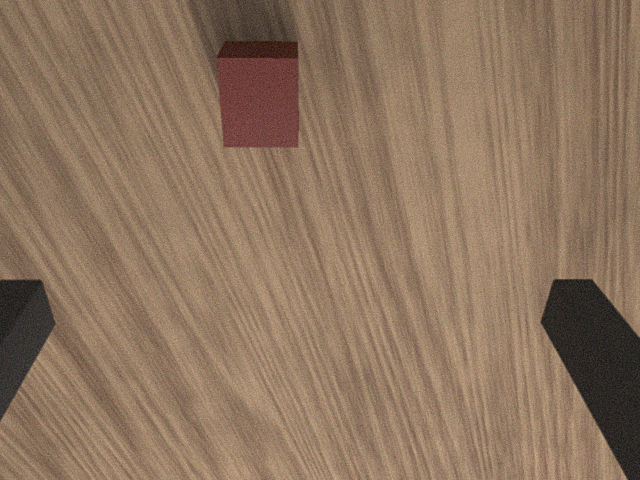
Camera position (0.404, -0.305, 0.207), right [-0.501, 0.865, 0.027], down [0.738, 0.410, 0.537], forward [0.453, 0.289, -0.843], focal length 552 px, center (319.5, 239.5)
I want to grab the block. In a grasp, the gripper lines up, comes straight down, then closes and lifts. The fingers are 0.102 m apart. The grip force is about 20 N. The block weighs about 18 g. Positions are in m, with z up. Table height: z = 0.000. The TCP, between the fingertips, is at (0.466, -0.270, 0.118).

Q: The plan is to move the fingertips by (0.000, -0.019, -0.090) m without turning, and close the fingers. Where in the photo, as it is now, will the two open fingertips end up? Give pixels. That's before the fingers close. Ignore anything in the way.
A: (97, 109) and (404, 112)

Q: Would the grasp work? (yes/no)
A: no
